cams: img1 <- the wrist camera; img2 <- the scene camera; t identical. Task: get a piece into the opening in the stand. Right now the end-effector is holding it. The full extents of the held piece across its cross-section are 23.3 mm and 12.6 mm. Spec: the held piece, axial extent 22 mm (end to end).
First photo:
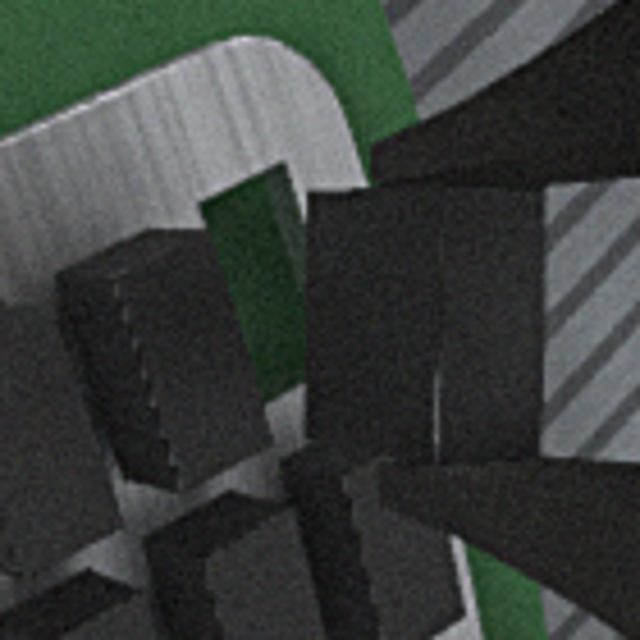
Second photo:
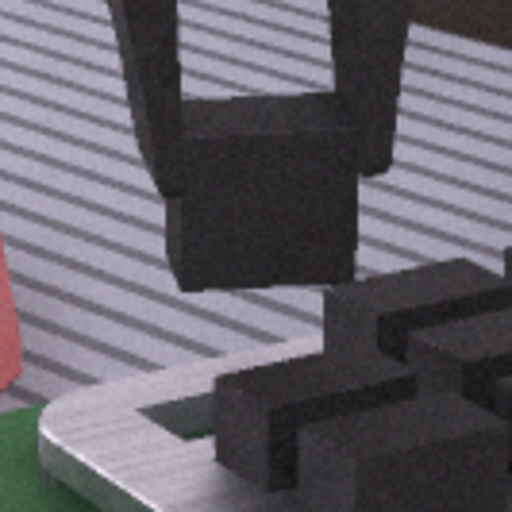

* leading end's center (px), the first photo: (357, 314)
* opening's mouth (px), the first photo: (275, 283)
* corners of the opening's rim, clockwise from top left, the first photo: (196, 203), (284, 158), (346, 359), (262, 407)
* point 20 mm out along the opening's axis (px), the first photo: (385, 288)
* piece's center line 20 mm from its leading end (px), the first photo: (478, 324)
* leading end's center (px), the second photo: (259, 268)
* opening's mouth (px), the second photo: (234, 408)
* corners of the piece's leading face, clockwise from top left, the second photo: (164, 253), (336, 244), (356, 283), (180, 293)
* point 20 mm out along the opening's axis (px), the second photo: (234, 270)
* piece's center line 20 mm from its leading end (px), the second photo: (261, 130)
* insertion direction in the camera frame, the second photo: [0.04, 0.96, 0.29]
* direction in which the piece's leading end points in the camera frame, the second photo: [0.04, 0.93, 0.36]
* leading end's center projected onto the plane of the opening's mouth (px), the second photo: (259, 422)
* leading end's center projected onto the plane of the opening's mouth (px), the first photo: (234, 305)

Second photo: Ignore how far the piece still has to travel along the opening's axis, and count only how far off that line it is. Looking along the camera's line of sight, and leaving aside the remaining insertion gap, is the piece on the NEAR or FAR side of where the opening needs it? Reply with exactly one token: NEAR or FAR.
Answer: NEAR

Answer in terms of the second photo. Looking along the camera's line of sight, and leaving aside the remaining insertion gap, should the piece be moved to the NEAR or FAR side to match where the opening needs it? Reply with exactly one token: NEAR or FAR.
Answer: FAR

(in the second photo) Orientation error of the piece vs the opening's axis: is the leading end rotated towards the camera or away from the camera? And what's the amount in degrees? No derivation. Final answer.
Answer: away, 4 degrees

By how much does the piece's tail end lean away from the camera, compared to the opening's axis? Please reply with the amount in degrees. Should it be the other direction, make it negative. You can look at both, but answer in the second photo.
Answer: -4

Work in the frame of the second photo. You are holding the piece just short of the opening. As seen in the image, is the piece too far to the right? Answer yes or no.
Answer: Yes

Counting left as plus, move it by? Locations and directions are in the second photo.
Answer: 3.4 mm

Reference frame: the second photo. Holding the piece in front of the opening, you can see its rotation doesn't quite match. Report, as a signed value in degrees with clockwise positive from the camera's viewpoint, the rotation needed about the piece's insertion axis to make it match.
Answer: -22 degrees

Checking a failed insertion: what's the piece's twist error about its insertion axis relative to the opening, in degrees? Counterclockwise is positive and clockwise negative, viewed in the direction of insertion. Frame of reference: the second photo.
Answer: -22°
